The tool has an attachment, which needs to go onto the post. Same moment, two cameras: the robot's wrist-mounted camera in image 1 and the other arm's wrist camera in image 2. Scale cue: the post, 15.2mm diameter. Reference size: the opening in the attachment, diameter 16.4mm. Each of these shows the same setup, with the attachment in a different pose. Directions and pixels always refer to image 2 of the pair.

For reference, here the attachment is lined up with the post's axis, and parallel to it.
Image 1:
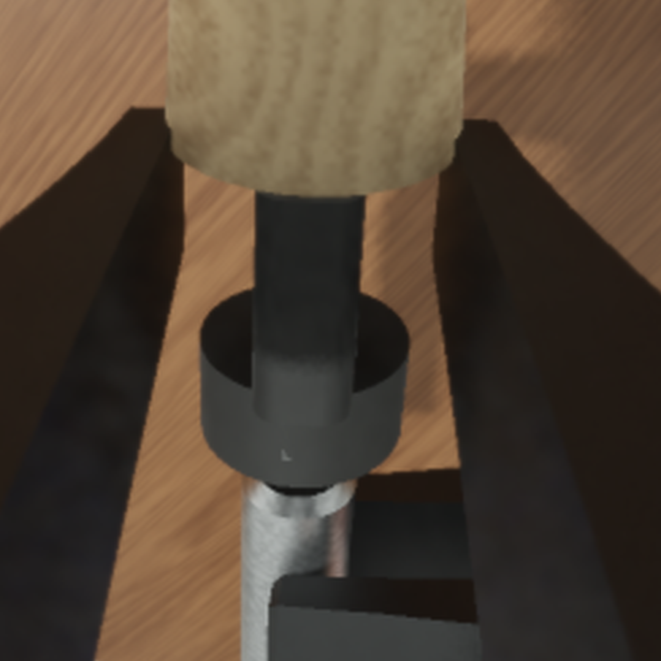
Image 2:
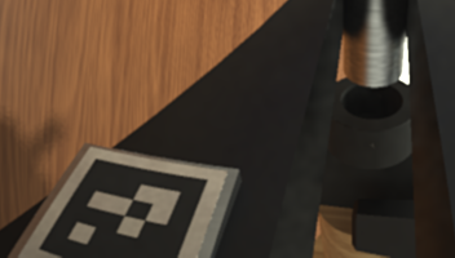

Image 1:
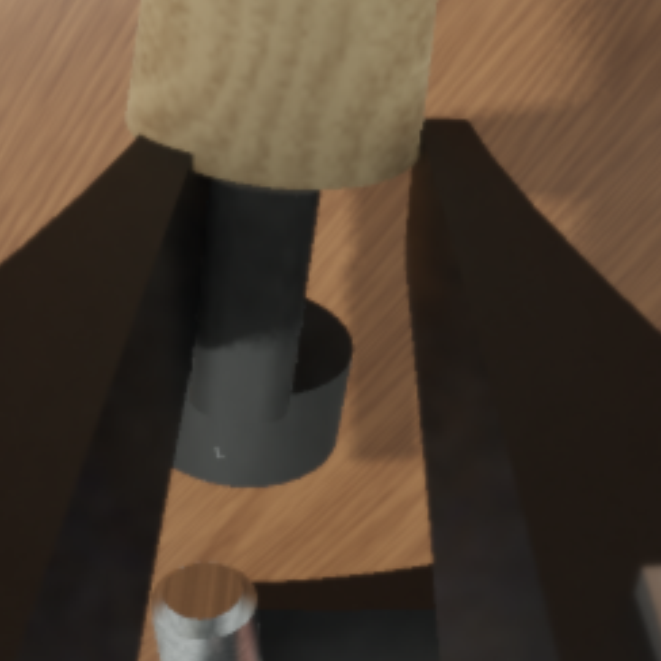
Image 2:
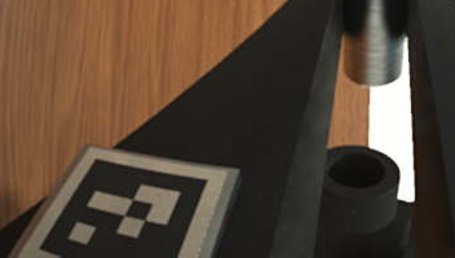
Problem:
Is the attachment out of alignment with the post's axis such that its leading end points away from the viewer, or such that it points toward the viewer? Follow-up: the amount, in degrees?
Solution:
Away, 9°
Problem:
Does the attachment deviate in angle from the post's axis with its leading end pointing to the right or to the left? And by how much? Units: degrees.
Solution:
Right, 3°
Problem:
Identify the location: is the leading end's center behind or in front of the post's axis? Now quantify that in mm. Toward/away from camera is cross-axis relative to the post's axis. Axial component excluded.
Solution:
In front, 6 mm
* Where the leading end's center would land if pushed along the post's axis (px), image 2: (358, 89)

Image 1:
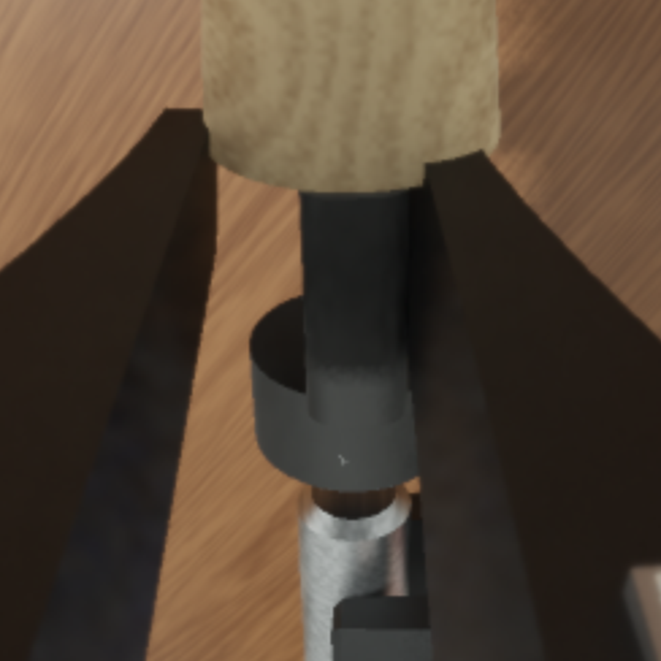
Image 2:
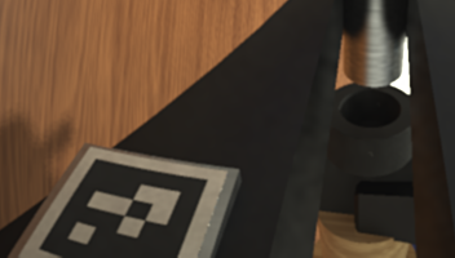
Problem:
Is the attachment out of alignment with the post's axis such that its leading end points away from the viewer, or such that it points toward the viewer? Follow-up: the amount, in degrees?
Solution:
0°
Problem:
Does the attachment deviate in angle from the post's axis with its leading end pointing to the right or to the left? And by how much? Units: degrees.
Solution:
0°
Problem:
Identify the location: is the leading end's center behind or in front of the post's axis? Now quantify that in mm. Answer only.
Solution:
0 mm
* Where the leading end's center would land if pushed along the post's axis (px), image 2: (371, 76)
